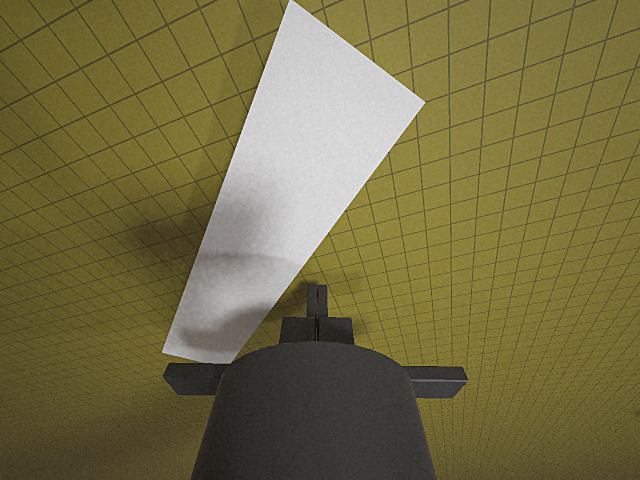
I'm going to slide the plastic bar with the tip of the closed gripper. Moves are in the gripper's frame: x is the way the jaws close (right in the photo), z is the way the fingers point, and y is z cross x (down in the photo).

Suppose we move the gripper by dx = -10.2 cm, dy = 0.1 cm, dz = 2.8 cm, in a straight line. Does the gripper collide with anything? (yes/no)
yes
